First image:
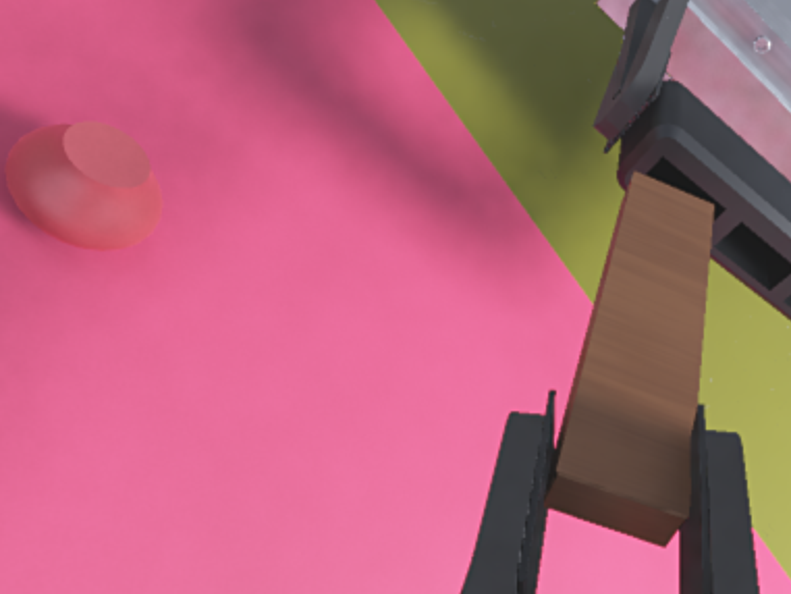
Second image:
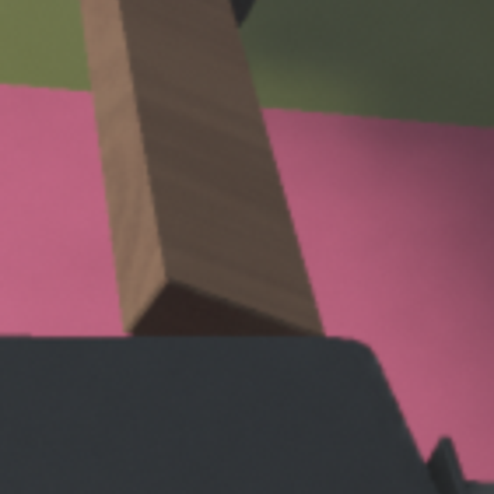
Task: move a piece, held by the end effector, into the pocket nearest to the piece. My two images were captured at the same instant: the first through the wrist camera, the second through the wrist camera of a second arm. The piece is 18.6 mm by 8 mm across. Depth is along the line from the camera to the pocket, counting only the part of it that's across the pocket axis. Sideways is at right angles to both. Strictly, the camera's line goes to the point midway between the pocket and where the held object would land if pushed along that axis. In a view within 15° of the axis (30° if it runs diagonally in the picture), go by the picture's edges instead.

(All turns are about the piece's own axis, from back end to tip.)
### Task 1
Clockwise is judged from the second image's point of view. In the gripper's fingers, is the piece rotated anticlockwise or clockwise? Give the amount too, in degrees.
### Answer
16° anticlockwise

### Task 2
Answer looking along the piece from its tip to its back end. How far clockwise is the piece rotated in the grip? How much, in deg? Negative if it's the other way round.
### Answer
-16

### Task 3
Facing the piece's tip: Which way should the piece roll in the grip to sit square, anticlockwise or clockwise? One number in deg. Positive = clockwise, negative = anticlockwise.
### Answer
16

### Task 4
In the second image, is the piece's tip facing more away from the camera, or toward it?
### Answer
toward
